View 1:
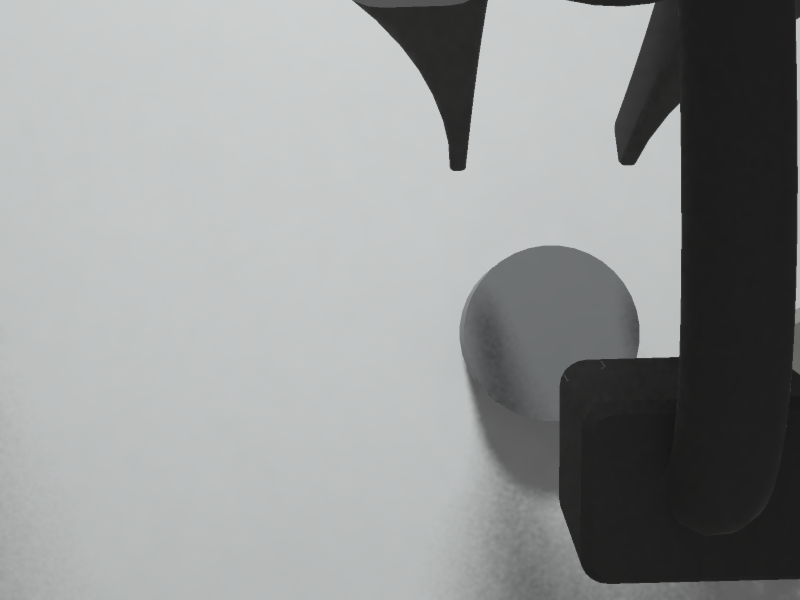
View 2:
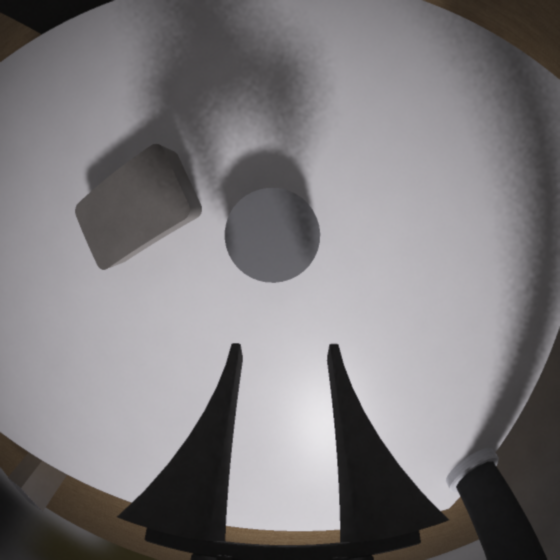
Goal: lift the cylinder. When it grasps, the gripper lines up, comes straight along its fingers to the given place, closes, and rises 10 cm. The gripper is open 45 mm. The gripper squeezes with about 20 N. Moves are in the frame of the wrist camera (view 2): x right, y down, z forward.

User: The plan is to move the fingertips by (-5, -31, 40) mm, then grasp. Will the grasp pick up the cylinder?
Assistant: No.

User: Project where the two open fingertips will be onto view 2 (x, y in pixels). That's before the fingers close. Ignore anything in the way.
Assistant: (242, 289) and (310, 289)

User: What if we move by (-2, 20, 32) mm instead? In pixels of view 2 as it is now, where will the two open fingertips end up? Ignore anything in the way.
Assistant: (246, 367) and (315, 368)

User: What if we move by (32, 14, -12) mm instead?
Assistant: (305, 383) and (391, 378)

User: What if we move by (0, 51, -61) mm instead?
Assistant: (228, 510) and (345, 510)
